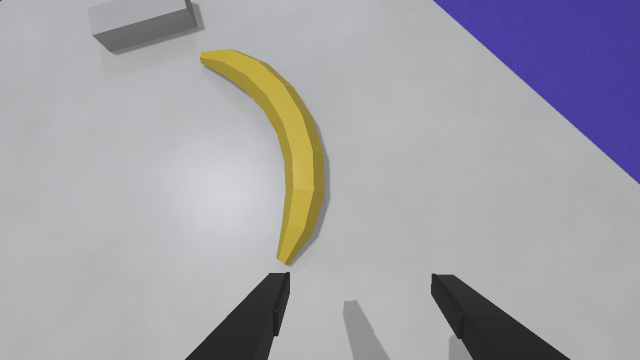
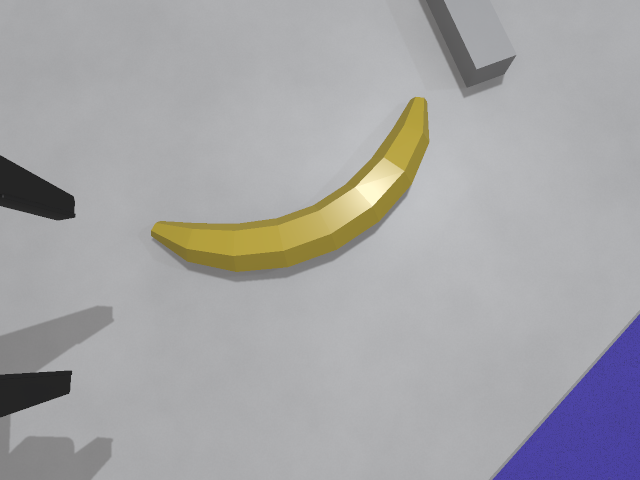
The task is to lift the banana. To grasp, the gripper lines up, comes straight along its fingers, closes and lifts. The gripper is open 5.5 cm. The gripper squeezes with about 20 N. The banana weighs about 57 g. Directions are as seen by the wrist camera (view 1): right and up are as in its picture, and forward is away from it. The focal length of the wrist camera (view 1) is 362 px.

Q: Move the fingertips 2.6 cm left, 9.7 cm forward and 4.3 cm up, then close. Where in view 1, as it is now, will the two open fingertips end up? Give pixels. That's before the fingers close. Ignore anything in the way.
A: (262, 176) and (345, 176)

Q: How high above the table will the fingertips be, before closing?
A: 0.7 cm

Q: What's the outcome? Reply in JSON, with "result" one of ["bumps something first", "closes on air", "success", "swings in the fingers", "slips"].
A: {"result": "success"}

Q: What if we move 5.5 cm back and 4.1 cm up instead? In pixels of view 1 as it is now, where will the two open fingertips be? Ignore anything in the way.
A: (271, 179) and (503, 178)

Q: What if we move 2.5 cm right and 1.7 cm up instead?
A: (353, 239) and (495, 239)

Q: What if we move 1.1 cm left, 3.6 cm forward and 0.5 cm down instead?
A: (274, 271) and (386, 272)
